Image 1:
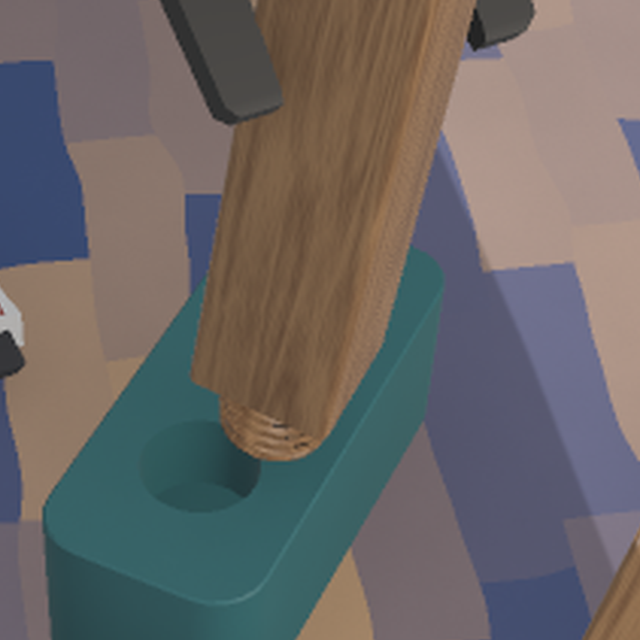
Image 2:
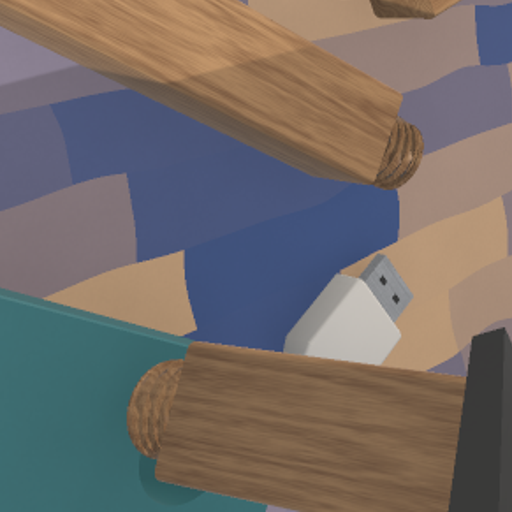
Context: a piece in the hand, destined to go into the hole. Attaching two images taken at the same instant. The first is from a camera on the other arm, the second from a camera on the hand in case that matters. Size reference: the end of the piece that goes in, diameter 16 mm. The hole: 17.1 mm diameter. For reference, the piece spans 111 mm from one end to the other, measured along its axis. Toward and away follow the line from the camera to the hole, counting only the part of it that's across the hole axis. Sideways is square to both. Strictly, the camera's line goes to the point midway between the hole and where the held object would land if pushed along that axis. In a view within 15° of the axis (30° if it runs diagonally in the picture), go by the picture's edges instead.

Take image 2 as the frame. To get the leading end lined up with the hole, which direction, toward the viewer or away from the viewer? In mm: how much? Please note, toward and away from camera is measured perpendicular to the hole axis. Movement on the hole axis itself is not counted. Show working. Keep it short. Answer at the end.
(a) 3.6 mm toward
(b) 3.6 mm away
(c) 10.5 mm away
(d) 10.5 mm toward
Image 2: leading end at (165, 409), hole at (185, 453)
Image 1: leading end at (273, 418), hole at (199, 465)
Let g be the gap along the axis, d the offset away from image 2's camera, and s the offset downward in image 2
s ≈ -5.1 mm
In image 2 it looks -5.9 mm out along the axis: 0.62 g + 0.78 d + 0.02 s = -5.9
In image 1 it looks 6.8 mm out along the axis: 0.66 g - 0.62 d + 0.43 s = 6.8
Solving: g = 3.8 mm, d = -10.5 mm
Final answer: c
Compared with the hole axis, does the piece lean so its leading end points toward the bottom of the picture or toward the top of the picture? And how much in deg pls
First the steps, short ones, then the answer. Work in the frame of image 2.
Leading end at (165, 409)
50 mm back along its center line: (405, 451)
If it were straight, that would be at (380, 497)
The difference has a component of 53.7 px toward the top of the picture
At about 7.96 px/mm, that's 53.7 / 7.96 = 6.7 mm
Its rear end leans asin(6.7 / 50) = 8° that way, so its leading end points toward the bottom of the picture
Final answer: down, 8°
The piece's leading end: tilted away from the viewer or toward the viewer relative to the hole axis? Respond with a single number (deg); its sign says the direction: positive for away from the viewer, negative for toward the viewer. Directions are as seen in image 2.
-2
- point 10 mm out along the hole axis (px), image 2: (220, 469)
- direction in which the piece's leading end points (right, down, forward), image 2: [-0.82, 0.04, 0.57]
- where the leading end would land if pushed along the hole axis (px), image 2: (152, 403)
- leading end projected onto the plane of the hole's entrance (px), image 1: (272, 436)
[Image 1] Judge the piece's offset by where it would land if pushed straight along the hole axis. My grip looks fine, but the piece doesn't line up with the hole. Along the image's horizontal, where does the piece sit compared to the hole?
To the right of it.
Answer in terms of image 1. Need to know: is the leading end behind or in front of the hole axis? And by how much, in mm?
behind, 6.0 mm
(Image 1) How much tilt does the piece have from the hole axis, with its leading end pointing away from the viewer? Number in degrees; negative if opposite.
6
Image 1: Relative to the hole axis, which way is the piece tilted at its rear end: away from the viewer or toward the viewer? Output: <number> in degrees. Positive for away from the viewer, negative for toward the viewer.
-6
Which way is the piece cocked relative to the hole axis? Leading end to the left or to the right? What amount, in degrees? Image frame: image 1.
left, 5°
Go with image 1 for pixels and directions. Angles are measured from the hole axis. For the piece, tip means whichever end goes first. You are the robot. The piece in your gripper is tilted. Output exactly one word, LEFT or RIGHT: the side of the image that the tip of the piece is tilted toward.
LEFT
